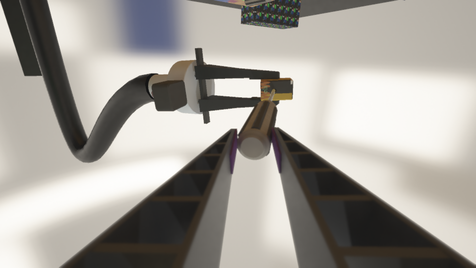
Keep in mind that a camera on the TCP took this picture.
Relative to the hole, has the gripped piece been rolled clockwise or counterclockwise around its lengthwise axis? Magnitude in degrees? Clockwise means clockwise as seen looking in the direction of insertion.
Hard to tell from this view: probably between 77° clockwise and 8° clockwise. I'd look again from closer, or from another side.

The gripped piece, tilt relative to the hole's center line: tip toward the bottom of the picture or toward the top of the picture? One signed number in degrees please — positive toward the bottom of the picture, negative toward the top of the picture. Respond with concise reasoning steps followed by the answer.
Tip at [273, 90]
50 mm back along its center line: [269, 100]
If it were straight, that would be at [276, 99]
The difference has a component of 2.2 px toward the bottom of the picture
At about 1.04 px/mm, that's 2.2 / 1.04 = 2.1 mm
Its back end leans asin(2.1 / 50) = 2° that way, so its tip points toward the top of the picture
=> -2

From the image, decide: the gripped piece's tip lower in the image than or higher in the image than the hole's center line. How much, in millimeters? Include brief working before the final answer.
Tip at [273, 90], hole at [274, 90]
Gap along the axis ≈ 1.1 mm
Pushed straight in, it lands at [273, 90]
Its miss has a component of 0.3 px toward the top of the picture
Scale that way ≈ 0.85 px/mm
Offset = 0.3 / 0.85 = 0.4 mm
=> 0.4 mm higher

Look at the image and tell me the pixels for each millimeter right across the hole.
0.9

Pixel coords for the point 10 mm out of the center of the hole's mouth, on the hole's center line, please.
[275, 92]
